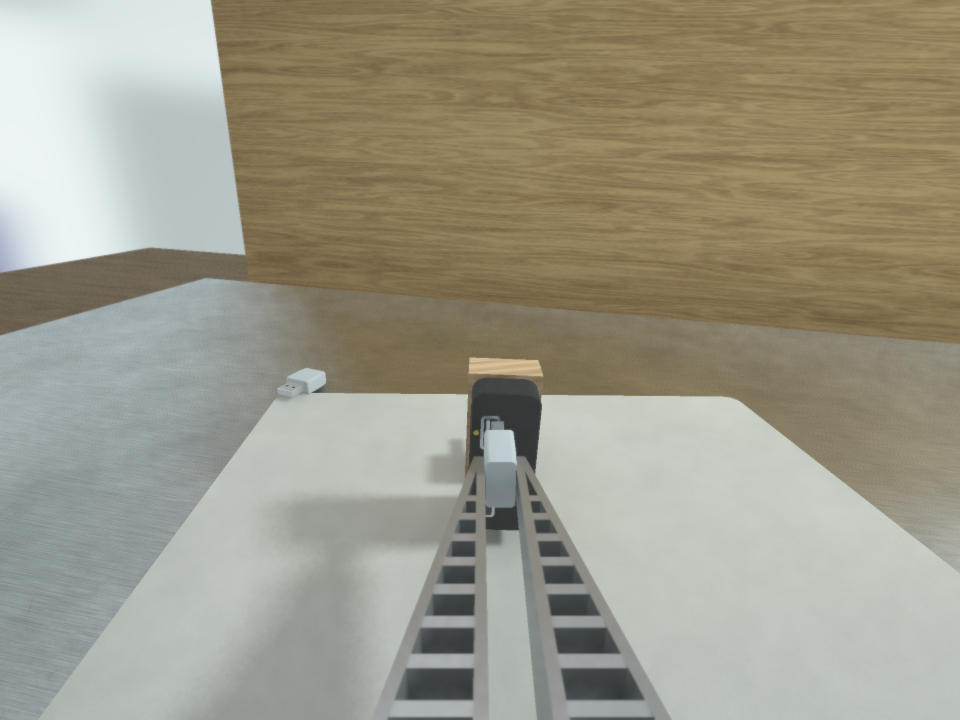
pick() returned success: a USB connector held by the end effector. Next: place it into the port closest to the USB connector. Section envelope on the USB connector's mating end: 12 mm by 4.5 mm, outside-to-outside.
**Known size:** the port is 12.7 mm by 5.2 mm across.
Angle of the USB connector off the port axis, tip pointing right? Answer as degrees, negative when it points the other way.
0
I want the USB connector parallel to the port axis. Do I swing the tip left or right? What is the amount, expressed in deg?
0°
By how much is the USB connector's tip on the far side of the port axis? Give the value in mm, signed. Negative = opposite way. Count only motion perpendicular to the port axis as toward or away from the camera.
0.3
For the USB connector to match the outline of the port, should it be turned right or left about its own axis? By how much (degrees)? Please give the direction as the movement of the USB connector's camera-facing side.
2° right
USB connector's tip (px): x=497, y=434
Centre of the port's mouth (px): x=490, y=432
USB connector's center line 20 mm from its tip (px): x=499, y=464
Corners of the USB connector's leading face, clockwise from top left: x=491, y=421, x=503, y=421, x=502, y=448, x=491, y=448
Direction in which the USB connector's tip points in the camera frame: [0.00, -0.37, 0.93]
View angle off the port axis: 30°
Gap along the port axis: 1.2 mm
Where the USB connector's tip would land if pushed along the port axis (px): x=497, y=433
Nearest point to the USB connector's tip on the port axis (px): x=490, y=434
